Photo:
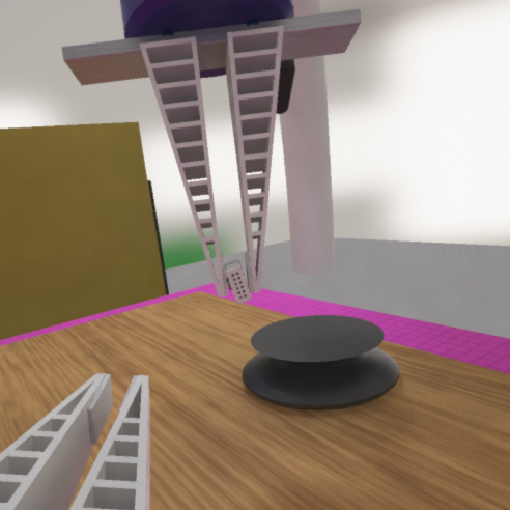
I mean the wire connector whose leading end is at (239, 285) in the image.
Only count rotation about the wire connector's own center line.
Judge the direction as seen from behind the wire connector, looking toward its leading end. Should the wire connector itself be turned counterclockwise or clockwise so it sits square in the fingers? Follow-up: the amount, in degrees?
13 deg counterclockwise
